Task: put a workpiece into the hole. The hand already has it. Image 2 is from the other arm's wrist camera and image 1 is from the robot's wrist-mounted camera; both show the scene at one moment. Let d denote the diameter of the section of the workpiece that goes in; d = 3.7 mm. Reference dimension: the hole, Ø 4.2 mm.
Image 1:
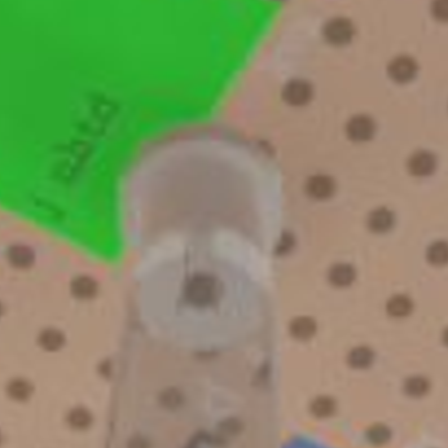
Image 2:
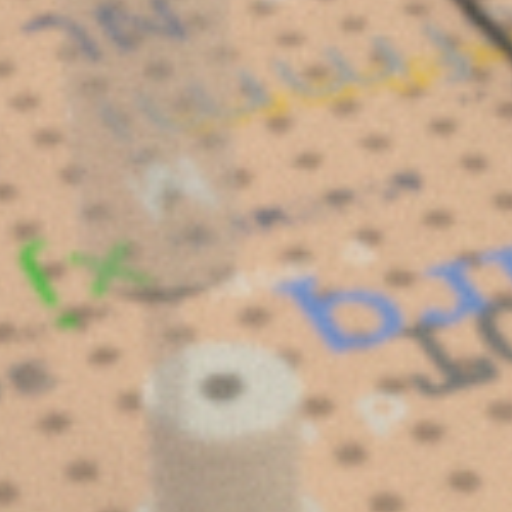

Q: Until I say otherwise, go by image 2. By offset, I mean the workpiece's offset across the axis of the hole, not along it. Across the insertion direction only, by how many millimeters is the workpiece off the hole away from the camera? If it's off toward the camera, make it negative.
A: -5 mm
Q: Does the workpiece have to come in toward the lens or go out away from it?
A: out
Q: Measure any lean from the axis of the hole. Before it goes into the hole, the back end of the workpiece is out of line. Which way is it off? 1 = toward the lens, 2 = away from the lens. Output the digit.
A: 1
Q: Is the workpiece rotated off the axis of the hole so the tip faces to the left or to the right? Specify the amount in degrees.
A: 0°
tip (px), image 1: (203, 233)
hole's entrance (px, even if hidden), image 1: (201, 291)
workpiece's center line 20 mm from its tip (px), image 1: (197, 331)
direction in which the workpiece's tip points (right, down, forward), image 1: [0.01, -0.45, 0.90]
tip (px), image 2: (171, 418)
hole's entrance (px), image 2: (221, 387)
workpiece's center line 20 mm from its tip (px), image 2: (158, 239)
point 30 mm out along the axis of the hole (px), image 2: (209, 101)
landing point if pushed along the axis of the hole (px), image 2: (171, 426)
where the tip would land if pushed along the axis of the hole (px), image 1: (203, 228)
